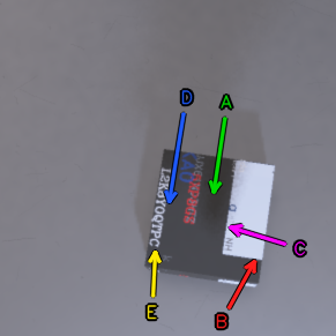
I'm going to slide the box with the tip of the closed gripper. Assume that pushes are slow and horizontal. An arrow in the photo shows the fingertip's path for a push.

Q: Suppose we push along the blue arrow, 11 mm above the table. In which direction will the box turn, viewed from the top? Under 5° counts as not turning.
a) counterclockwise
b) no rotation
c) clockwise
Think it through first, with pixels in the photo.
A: The push goes from (183, 113) to (169, 201).
In the photo, it goes mostly down.
The center of mass is at (210, 219).
The push's line passes left of the center of mass.
Pushing down, left of the center of mass, turns it counterclockwise.
Answer: a
